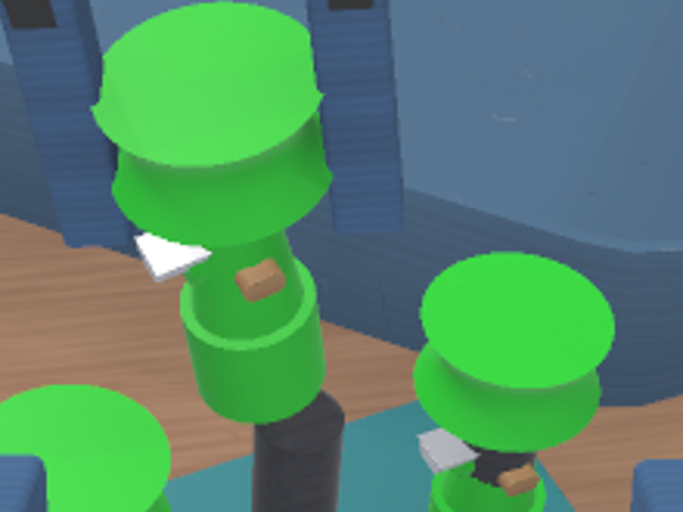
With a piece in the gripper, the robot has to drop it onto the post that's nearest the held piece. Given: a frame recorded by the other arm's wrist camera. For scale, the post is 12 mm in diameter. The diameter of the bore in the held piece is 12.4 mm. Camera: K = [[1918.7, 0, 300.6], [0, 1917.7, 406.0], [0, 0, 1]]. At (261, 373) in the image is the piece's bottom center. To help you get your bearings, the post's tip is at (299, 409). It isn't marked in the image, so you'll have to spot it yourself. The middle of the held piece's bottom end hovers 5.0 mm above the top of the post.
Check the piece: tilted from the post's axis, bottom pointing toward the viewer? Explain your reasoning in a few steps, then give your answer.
Bottom at (261, 373)
50 mm back along its center line: (209, 86)
If it were straight, that would be at (271, 59)
The difference has a component of 24.5 px toward the viewer
At about 5.6 px/mm, that's 24.5 / 5.6 = 4.4 mm
Its rear end leans asin(4.4 / 50) = 5° that way, so its bottom points away from the viewer
Answer: No
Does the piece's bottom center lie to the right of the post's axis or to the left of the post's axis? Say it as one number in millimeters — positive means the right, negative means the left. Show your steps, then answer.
Bottom at (261, 373), post at (299, 409)
Gap along the axis ≈ 5.0 mm
Pushed straight on, it lands at (260, 399)
Its miss has a component of 39.8 px to the left
Scale that way ≈ 7.62 px/mm
Offset = 39.8 / 7.62 = 5.2 mm
Answer: -5.2
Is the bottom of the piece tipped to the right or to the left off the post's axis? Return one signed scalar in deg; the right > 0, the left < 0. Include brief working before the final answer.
Bottom at (261, 373)
50 mm back along its center line: (209, 86)
If it were straight, that would be at (271, 59)
The difference has a component of 60.0 px to the left
At about 9.11 px/mm, that's 60.0 / 9.11 = 6.6 mm
Its rear end leans asin(6.6 / 50) = 8° that way, so its bottom points to the right
Answer: 8
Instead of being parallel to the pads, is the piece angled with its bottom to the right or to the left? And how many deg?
0°
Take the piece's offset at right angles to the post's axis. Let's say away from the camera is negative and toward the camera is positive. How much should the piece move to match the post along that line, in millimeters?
+1.5 mm
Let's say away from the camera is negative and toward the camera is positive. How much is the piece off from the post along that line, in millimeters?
-1.5 mm
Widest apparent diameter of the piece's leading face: 130 px
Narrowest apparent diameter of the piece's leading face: 100 px
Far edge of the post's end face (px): (300, 385)
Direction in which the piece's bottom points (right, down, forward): [0.10, 0.61, 0.78]
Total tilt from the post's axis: 9°
